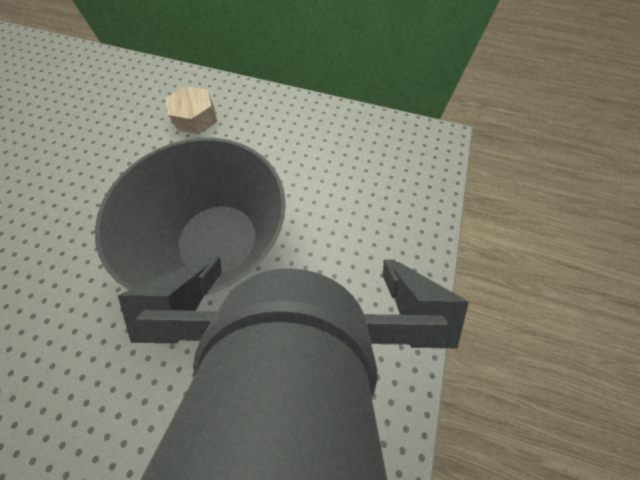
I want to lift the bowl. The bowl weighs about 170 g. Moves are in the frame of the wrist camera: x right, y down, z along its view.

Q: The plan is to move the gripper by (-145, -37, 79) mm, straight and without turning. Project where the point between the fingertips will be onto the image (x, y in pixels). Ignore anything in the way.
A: (142, 215)

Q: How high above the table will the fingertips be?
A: 51 mm

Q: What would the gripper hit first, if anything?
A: The bowl

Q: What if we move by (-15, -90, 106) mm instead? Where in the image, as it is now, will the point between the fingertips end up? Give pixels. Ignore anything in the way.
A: (293, 163)

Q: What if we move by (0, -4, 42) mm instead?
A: (305, 255)

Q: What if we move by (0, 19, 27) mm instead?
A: (304, 289)

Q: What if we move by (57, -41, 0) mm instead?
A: (398, 196)
